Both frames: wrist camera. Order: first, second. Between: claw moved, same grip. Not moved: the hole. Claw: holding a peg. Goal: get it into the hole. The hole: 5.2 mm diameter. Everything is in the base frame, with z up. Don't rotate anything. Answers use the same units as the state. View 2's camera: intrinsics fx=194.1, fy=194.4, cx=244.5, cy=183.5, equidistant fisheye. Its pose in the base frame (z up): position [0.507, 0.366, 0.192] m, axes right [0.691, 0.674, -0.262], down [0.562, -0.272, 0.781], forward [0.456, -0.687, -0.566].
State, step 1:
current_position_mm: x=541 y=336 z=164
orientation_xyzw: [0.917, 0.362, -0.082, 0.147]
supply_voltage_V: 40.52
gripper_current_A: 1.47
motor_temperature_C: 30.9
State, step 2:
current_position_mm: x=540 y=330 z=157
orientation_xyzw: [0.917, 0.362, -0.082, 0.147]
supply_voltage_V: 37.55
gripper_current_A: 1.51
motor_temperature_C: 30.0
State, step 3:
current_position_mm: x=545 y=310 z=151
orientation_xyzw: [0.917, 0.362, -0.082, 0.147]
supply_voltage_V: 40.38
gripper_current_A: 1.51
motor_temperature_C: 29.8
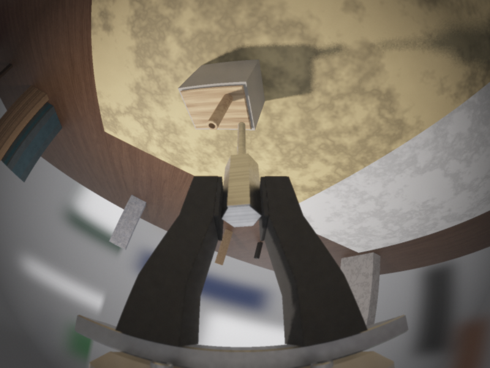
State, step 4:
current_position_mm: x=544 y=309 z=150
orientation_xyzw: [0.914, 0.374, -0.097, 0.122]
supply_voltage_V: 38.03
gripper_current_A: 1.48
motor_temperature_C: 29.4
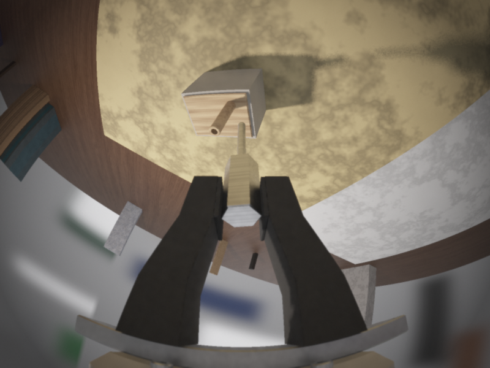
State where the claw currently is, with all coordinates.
x=544 y=309 z=150

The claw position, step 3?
x=545 y=310 z=151

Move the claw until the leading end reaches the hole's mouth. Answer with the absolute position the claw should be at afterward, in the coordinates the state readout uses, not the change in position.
x=538 y=284 z=145
